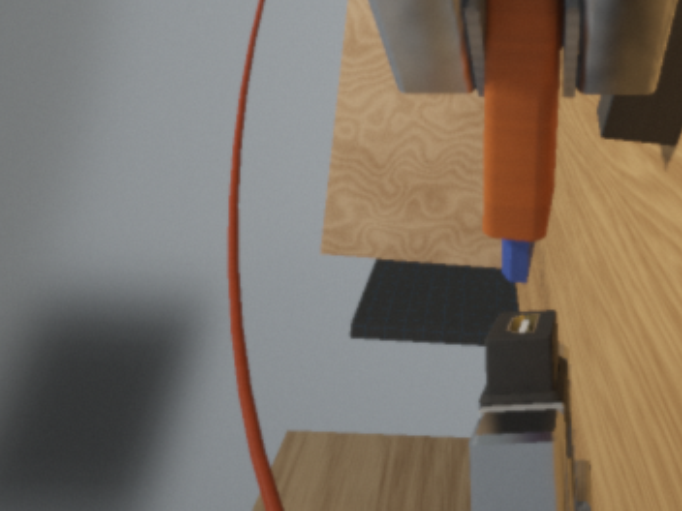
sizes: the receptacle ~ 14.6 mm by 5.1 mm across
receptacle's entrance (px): [523, 323]
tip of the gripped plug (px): [519, 256]
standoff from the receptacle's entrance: 17.9 mm
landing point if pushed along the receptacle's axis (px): [524, 369]
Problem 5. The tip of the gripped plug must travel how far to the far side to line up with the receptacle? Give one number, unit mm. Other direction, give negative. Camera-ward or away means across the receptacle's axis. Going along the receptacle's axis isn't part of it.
+31.3
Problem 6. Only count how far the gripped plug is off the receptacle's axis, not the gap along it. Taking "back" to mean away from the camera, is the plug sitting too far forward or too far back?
too far forward
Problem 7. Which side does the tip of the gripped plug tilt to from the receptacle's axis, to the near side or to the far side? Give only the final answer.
far side
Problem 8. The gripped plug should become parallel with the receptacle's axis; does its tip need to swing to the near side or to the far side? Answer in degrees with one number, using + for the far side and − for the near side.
-28
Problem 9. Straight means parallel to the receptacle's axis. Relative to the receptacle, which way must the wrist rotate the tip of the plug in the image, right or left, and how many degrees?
Right, 4 degrees
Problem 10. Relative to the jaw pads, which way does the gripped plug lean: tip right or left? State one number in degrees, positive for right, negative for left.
-2
